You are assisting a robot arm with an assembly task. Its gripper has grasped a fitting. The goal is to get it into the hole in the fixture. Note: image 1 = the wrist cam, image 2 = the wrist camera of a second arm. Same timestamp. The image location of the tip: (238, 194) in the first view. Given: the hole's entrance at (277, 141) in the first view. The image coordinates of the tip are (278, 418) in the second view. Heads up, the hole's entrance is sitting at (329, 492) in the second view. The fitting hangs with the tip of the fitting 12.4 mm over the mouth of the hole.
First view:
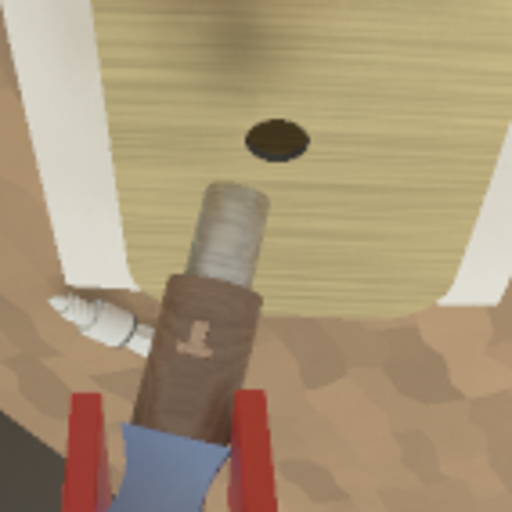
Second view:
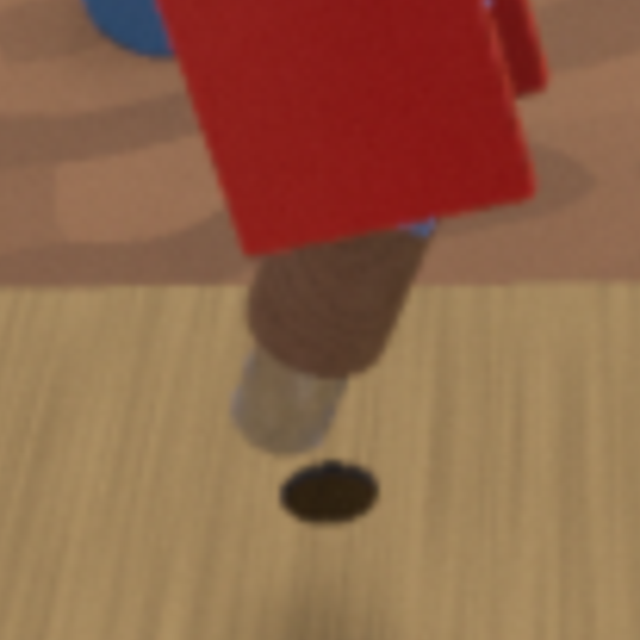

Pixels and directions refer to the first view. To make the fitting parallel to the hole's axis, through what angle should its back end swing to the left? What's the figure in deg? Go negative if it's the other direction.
-10
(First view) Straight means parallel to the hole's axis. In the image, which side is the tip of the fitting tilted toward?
Right
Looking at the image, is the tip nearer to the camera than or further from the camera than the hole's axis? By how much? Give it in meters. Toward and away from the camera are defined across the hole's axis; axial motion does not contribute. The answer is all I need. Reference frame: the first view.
Nearer, 0.0033 m
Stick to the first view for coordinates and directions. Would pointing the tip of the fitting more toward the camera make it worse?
Yes
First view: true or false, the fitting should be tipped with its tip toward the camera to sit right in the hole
false
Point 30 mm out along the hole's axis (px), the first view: (270, 326)
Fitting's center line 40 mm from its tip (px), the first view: (162, 499)
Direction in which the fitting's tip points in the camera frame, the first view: [0.25, -0.91, 0.33]
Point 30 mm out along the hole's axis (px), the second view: (307, 217)
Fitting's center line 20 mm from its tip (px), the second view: (338, 264)
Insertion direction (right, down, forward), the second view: [0.05, 0.82, 0.57]
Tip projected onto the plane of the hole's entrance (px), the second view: (288, 528)
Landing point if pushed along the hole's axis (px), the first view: (242, 124)
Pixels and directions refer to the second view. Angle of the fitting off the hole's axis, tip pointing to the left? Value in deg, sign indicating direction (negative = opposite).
+18
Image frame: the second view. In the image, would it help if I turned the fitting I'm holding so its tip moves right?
Yes
